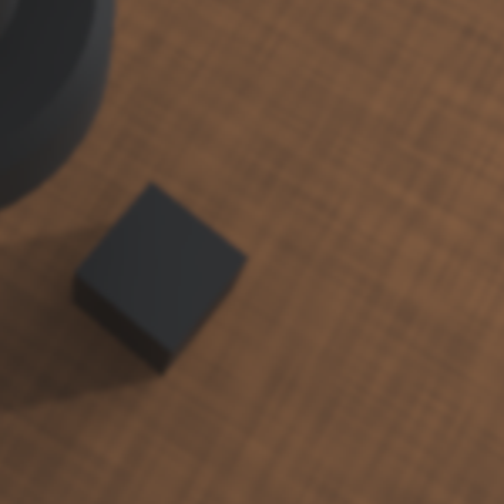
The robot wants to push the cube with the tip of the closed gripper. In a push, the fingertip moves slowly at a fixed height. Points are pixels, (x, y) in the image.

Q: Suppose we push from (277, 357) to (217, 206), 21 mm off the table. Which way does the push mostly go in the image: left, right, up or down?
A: up

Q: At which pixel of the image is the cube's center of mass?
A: (157, 280)

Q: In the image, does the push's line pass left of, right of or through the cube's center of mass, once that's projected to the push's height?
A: Right of it

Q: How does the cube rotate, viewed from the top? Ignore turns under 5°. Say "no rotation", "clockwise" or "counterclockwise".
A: counterclockwise
